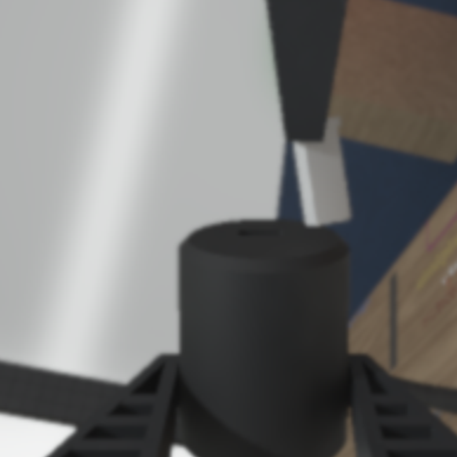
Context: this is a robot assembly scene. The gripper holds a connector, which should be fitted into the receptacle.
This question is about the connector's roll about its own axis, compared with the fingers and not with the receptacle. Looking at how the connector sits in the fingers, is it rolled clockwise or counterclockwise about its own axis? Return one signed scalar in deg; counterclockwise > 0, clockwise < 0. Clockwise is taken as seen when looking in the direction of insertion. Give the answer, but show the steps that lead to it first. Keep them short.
Across its leading end, its midline runs from (310, 226) to (346, 218)
Square in the fingers, that would run from (307, 225) to (349, 219)
So it's rolled about 28° counterclockwise
Answer: 28
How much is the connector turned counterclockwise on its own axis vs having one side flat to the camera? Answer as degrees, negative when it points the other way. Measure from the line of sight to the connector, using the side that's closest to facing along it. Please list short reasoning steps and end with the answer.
Across its leading end, its midline runs from (310, 226) to (346, 218)
Square to the camera, that would run from (307, 225) to (349, 219)
So it's rolled about 31° counterclockwise
Answer: 31
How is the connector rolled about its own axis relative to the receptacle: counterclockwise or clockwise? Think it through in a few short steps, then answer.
Across its leading end, its midline runs from (310, 226) to (346, 218)
Matched to the receptacle, that would run from (307, 225) to (349, 219)
So it's rolled about 28° counterclockwise
Answer: Counterclockwise
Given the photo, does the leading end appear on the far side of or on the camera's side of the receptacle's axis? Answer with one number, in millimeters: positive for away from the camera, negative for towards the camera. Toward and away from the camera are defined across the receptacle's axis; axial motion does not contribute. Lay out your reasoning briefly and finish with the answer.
Leading end at (328, 222), receptacle at (260, 232)
Gap along the axis ≈ 2.7 mm
Pushed straight in, it lands at (328, 235)
Its miss has a component of 1.7 px towards the camera
Scale that way ≈ 1.21 px/mm
Offset = 1.7 / 1.21 = 1.4 mm
Answer: -1.4
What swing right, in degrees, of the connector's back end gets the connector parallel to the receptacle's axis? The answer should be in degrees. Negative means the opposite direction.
9
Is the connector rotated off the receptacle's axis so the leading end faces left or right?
Right
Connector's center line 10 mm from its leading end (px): (321, 175)
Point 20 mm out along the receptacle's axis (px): (260, 140)
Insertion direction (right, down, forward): [0.00, 1.00, 0.10]
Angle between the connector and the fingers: 10 degrees
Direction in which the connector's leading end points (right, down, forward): [0.15, 0.99, -0.05]
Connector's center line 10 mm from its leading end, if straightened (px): (329, 176)
